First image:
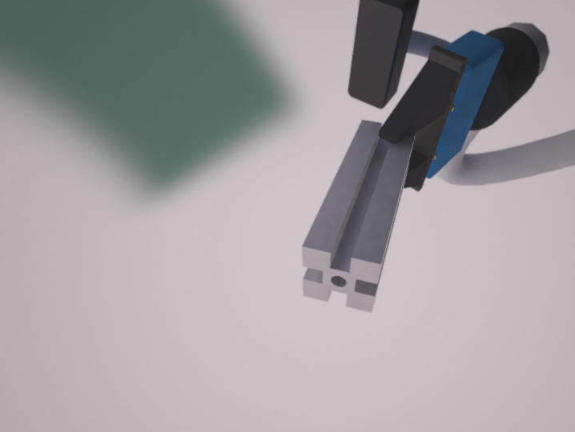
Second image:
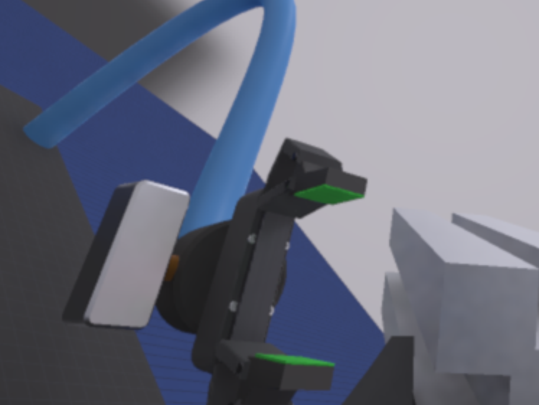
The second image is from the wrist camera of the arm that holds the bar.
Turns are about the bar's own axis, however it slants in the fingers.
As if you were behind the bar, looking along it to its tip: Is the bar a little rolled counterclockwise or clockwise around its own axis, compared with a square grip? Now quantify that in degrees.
4° clockwise

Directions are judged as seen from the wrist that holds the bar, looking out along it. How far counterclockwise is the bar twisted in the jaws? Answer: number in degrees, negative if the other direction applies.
-4

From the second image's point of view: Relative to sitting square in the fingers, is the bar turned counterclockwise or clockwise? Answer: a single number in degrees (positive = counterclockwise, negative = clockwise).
-4

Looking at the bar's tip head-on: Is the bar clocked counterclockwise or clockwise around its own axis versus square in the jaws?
Counterclockwise
